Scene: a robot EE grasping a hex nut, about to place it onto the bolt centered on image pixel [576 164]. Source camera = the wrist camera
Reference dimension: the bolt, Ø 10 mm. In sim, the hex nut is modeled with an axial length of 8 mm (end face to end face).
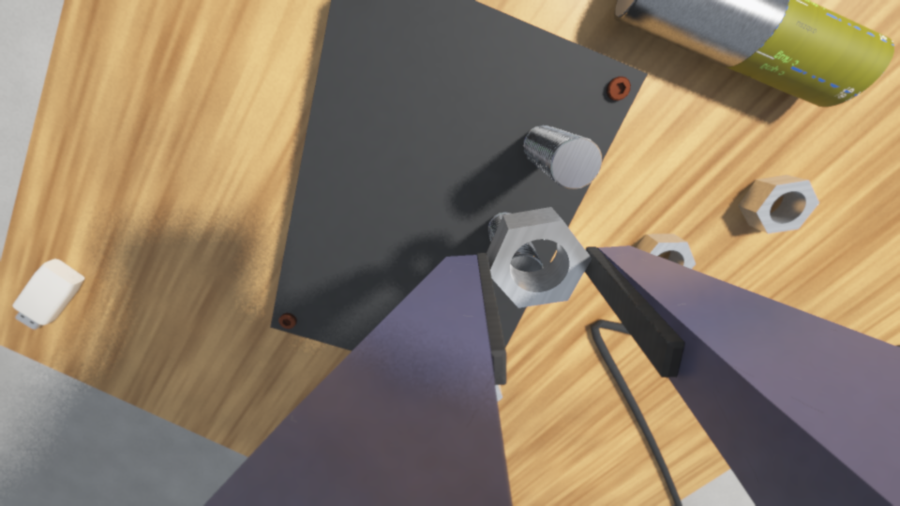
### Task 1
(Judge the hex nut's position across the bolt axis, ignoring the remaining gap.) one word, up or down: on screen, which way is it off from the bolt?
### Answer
down
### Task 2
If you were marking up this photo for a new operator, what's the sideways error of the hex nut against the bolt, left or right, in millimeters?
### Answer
Left, 7.6 mm
